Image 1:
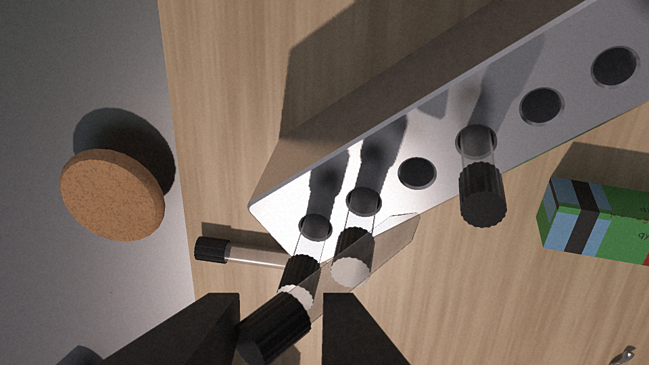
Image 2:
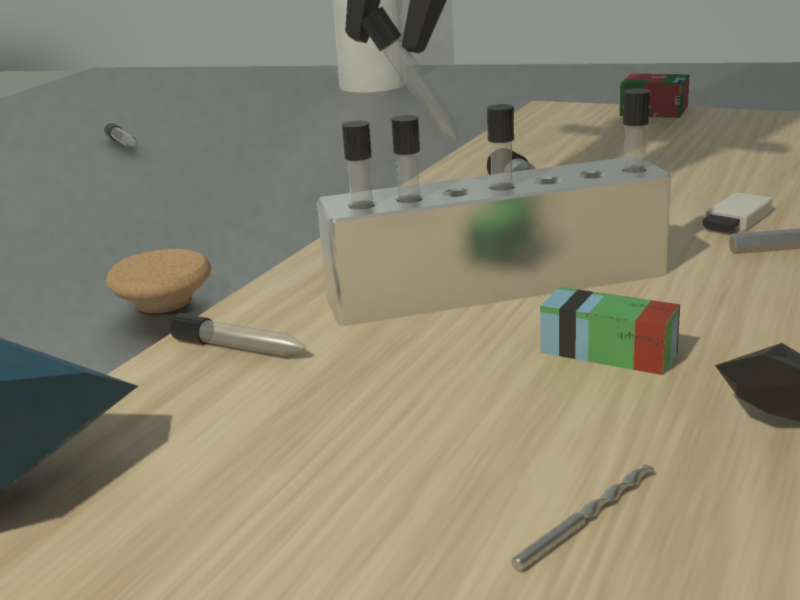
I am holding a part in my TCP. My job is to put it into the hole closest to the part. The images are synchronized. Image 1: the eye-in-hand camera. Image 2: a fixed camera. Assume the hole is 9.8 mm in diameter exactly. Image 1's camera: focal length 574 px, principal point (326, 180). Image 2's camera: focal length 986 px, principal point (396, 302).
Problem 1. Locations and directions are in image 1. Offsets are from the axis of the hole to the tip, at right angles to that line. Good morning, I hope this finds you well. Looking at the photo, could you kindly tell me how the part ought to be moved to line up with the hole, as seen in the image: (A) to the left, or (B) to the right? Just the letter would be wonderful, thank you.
A

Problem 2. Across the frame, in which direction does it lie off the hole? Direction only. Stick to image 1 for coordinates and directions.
right

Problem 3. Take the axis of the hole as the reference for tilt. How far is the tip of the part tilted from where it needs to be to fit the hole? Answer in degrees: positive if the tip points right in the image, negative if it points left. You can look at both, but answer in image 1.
+34°

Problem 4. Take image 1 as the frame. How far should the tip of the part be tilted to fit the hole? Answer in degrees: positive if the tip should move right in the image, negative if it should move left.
-34°
